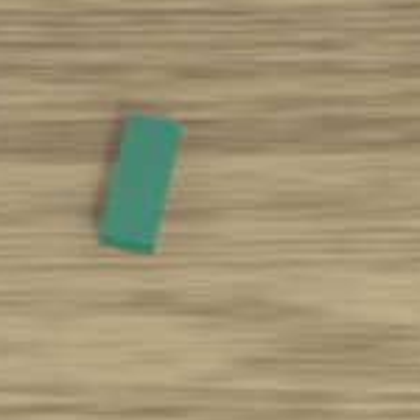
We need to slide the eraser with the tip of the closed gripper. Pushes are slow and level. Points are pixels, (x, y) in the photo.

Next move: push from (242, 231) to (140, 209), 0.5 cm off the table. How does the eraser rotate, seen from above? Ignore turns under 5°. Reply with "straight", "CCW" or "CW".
CW
